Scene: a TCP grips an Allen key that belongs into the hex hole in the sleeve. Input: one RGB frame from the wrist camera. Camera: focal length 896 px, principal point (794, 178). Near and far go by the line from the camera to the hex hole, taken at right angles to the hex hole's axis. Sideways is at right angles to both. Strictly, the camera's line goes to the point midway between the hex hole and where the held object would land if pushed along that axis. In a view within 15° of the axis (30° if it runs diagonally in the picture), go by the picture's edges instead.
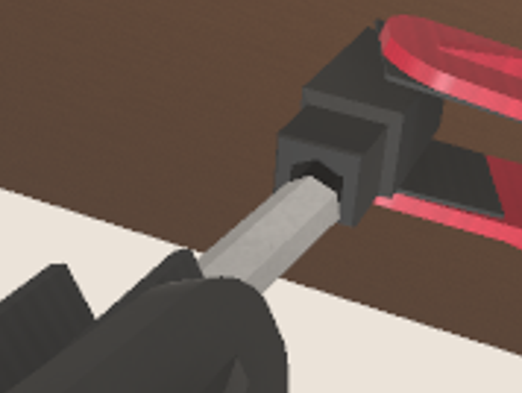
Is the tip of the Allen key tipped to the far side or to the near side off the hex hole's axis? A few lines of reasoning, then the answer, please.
Tip at (315, 198)
10 mm back along its center line: (268, 242)
If it were straight, that would be at (281, 240)
The difference has a component of 9.2 px to the far side
At about 6.75 px/mm, that's 9.2 / 6.75 = 1.4 mm
Its rear end leans asin(1.4 / 10) = 8° that way, so its tip points to the near side
So: near side

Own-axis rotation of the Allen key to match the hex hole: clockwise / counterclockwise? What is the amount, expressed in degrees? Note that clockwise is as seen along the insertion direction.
clockwise, 9 degrees

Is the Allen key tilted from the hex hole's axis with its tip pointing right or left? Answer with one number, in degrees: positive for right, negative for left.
6

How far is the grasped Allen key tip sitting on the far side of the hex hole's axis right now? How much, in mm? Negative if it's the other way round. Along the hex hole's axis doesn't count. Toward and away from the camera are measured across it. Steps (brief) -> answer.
Tip at (315, 198), hex hole at (316, 183)
Gap along the axis ≈ 11.1 mm
Pushed straight in, it lands at (348, 158)
Its miss has a component of 38.2 px to the near side
Scale that way ≈ 5.95 px/mm
Offset = 38.2 / 5.95 = 6.4 mm
So: -6.4
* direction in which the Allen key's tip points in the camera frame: [0.11, -0.51, 0.86]
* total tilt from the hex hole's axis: 10 degrees
